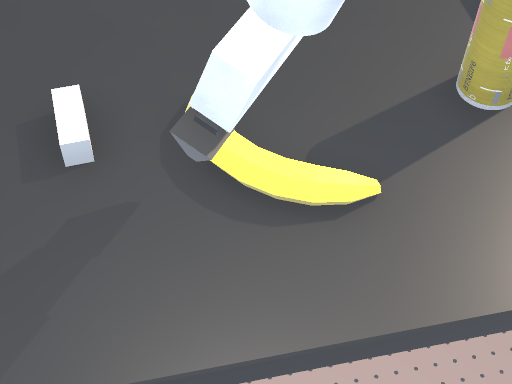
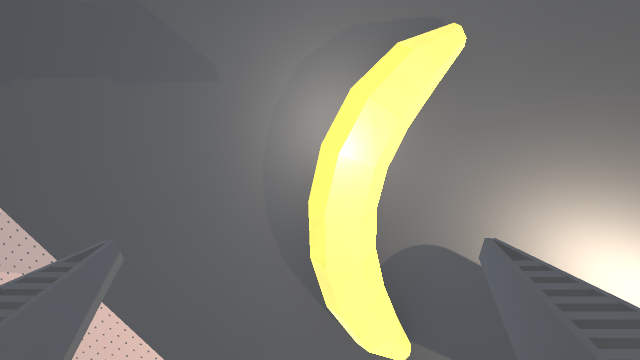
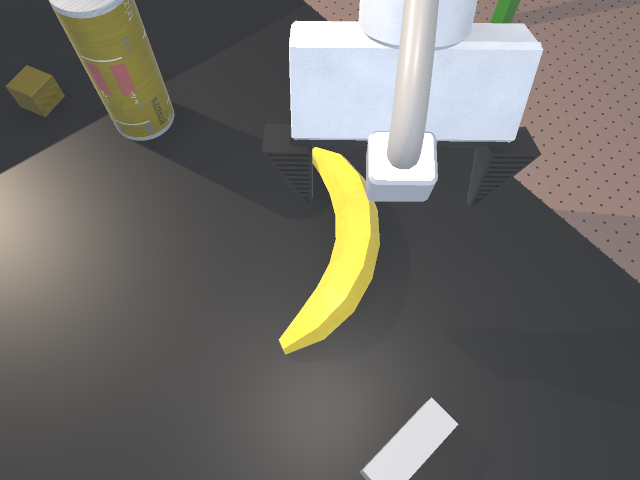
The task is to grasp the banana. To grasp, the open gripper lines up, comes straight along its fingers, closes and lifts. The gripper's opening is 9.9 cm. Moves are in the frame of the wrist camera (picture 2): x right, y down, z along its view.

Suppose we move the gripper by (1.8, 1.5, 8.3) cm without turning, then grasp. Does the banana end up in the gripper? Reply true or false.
true

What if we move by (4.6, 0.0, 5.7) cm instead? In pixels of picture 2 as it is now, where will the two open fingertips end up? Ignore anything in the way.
(299, 222) and (520, 220)
